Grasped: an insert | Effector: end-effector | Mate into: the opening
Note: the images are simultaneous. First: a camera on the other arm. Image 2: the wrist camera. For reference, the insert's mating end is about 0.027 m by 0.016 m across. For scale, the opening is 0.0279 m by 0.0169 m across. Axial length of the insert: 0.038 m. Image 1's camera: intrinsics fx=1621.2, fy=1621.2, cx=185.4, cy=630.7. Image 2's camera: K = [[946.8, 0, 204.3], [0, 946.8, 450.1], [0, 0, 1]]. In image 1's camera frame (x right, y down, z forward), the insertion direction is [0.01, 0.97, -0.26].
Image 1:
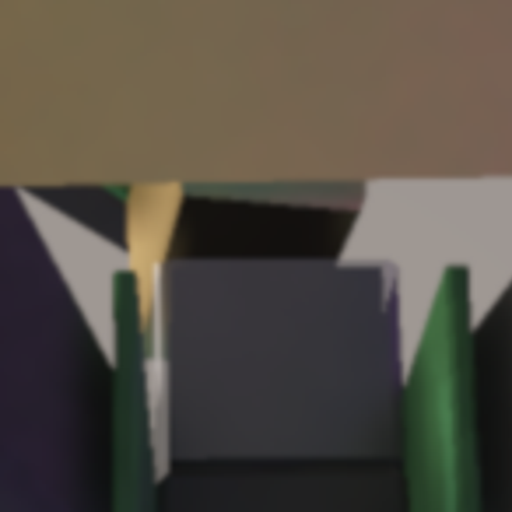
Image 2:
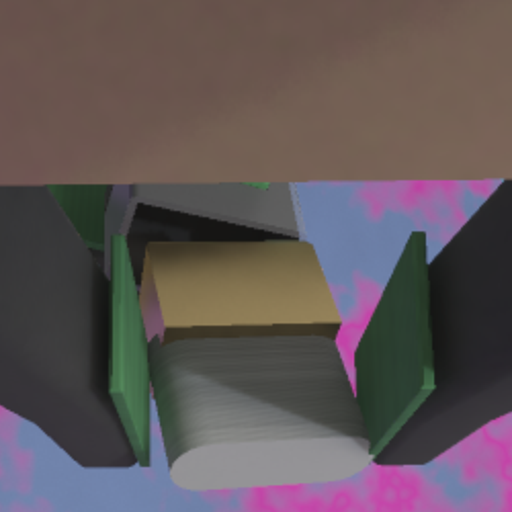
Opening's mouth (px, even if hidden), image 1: (265, 342)
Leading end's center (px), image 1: (240, 289)
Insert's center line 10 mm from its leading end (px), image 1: (236, 197)
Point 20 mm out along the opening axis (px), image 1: (259, 140)
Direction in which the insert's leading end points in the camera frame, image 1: [0.03, 0.93, -0.37]
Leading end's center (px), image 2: (221, 277)
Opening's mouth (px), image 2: (204, 259)
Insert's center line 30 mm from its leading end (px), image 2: (261, 419)
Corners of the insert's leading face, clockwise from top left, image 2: (149, 241), (306, 240), (285, 309), (139, 312)
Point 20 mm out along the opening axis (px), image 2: (213, 345)
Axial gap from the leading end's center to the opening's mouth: 6 mm
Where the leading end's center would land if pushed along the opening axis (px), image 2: (218, 253)
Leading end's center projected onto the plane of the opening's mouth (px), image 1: (242, 351)
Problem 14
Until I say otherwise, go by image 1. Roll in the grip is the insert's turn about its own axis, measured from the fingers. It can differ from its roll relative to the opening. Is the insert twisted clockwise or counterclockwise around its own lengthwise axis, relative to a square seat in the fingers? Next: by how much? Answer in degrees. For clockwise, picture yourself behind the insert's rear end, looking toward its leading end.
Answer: Clockwise, 10°
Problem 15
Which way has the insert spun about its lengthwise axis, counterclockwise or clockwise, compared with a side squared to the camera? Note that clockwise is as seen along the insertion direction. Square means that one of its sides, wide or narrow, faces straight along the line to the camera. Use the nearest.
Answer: Counterclockwise
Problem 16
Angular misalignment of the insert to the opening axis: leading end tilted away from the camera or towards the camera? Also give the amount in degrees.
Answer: Towards, 7°
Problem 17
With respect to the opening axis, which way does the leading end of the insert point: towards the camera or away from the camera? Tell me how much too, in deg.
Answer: Towards, 7°
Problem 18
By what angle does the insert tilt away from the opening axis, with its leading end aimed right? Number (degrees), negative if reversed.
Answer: 1
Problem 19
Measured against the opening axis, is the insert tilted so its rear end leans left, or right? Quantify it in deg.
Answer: Left, 1°
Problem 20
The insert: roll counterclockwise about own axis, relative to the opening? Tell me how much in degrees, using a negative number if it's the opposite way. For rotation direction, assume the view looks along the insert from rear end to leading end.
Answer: 9
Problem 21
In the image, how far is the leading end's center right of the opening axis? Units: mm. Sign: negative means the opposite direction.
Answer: -2
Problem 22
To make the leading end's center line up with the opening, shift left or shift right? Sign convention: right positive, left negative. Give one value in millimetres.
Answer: 2
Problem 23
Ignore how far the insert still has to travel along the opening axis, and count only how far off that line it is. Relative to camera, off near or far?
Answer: Far
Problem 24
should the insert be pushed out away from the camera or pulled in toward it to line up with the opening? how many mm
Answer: pulled in toward the camera, 2 mm
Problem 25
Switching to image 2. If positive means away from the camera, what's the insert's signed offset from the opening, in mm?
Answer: -1 mm
